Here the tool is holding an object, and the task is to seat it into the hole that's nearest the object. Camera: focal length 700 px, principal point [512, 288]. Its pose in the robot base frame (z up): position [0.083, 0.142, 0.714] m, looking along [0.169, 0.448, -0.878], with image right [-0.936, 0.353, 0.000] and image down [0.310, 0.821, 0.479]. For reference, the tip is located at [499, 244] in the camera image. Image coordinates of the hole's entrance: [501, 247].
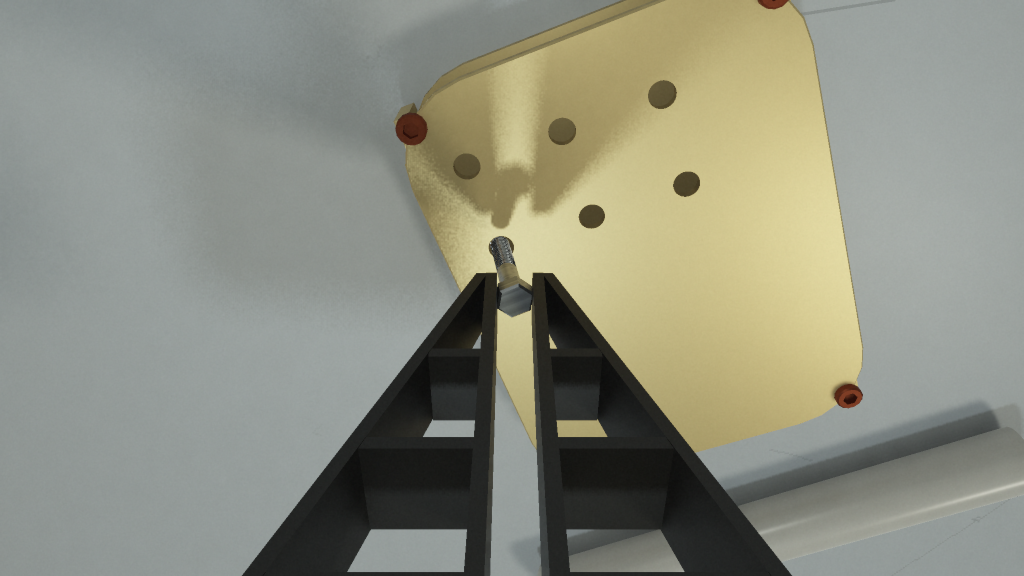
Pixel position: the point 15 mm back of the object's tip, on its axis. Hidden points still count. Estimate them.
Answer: [509, 281]

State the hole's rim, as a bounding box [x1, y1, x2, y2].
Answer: [488, 235, 514, 259]

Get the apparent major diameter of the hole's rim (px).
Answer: 26

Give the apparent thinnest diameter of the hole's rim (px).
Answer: 23

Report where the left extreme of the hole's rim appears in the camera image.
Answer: [488, 247]

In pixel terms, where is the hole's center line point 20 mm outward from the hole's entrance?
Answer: [499, 292]

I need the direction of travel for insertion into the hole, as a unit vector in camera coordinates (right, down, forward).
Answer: [0.00, -0.48, 0.88]

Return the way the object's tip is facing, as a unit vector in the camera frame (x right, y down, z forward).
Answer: [-0.14, -0.51, 0.85]

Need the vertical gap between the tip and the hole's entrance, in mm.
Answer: 6.0

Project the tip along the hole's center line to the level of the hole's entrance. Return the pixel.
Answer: [500, 232]

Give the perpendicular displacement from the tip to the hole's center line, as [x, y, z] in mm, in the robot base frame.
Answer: [1.1, 3.4, 0.0]

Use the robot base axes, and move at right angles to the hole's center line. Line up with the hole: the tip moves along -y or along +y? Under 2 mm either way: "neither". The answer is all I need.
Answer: +y

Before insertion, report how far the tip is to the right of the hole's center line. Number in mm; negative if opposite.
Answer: -0.3

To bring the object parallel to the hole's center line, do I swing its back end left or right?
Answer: left

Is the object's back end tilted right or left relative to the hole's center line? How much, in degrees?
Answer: 8° right

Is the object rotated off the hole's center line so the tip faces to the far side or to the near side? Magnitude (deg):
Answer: 2° to the near side

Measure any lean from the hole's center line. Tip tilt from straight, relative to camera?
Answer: 2° toward the camera.

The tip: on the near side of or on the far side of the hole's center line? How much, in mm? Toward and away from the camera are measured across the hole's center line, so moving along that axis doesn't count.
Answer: 3.5 mm to the near side

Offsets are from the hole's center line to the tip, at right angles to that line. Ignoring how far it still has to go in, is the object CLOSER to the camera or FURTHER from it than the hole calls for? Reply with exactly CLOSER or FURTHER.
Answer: CLOSER
